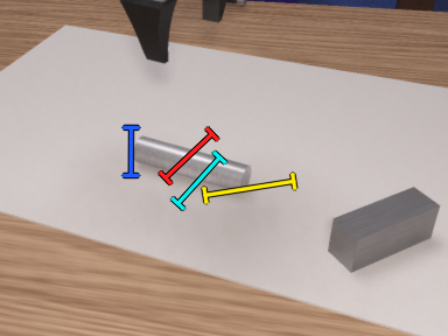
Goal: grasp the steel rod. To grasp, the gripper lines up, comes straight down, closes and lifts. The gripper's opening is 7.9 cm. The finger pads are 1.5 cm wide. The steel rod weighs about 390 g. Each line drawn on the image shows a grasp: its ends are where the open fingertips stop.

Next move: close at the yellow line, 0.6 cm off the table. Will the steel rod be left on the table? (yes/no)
yes
